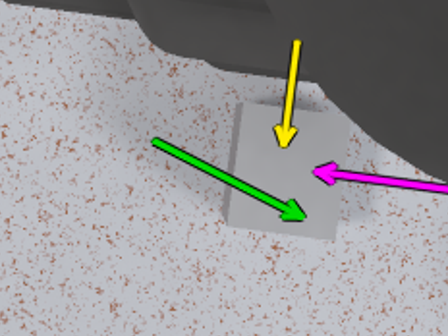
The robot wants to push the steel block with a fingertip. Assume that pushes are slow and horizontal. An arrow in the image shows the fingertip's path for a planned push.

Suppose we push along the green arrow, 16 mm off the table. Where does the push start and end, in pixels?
From (155, 141) to (301, 216)

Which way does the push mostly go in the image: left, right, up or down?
right

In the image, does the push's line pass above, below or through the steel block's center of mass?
Below it

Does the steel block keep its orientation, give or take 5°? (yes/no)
no
